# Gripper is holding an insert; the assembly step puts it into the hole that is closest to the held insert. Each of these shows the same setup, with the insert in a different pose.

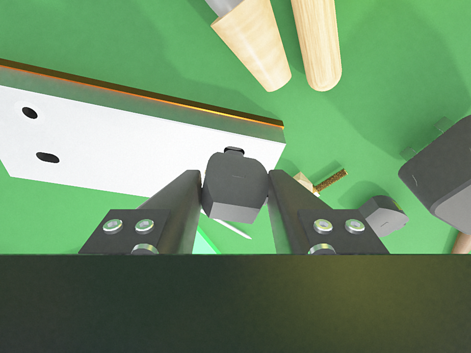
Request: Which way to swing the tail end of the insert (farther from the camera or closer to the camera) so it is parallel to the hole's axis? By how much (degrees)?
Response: 0°

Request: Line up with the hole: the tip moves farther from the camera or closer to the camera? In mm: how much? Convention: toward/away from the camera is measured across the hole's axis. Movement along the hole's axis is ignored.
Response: 0.2 mm closer

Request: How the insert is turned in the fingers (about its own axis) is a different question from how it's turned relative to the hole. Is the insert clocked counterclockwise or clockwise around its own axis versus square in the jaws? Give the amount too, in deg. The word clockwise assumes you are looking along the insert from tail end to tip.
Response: 14° clockwise

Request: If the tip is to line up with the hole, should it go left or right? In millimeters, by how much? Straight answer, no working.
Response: 0.0 mm

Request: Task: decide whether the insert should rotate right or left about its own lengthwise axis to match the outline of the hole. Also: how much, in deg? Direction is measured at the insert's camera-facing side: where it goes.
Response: 0°
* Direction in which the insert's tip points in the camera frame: [0.00, -0.70, 0.71]

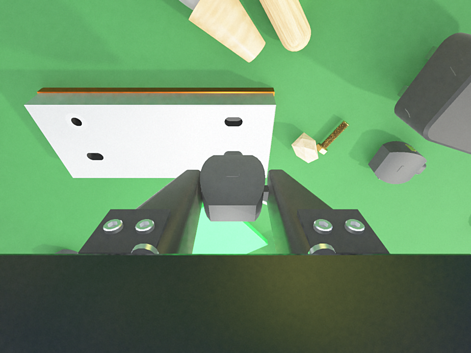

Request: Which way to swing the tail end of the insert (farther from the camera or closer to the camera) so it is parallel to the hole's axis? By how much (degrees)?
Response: 0°

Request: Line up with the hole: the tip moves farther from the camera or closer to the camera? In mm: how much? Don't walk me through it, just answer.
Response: 0.0 mm

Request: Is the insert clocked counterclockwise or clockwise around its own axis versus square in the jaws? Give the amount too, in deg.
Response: 0°

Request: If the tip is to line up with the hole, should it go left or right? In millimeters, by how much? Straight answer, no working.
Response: 0.0 mm

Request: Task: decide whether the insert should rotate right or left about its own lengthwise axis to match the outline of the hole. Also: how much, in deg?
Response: 0°
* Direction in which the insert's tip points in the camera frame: [0.00, -0.70, 0.71]
